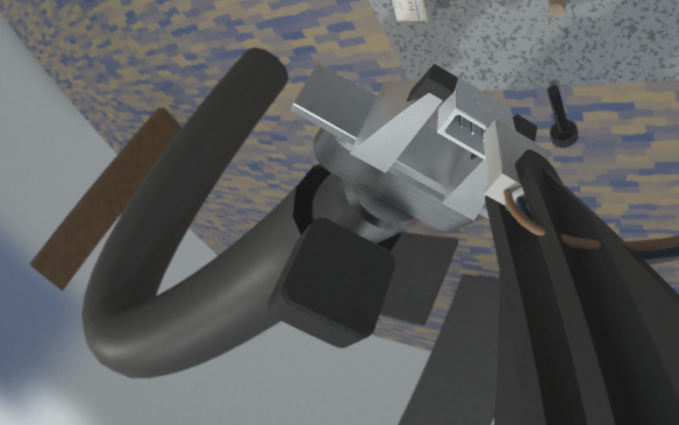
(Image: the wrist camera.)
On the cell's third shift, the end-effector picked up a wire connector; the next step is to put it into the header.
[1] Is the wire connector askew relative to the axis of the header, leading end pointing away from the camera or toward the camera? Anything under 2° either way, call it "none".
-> none

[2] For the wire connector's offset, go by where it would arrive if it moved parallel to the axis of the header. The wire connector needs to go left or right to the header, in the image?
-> Left

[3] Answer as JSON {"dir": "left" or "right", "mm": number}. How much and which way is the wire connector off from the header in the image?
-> {"dir": "right", "mm": 10.9}

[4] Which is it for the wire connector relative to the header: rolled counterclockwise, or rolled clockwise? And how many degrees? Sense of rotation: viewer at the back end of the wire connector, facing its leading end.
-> 0°
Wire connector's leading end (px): (515, 142)
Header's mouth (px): (478, 139)
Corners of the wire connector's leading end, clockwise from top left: (495, 118), (547, 149), (533, 165), (482, 135)
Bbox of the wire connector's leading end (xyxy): [482, 118, 547, 165]
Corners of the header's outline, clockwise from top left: (457, 113), (512, 146), (498, 163), (443, 131)
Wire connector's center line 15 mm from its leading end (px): (521, 171)
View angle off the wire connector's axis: 32°
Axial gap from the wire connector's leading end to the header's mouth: 2.3 mm
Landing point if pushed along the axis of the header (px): (514, 138)
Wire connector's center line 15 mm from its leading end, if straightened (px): (521, 171)
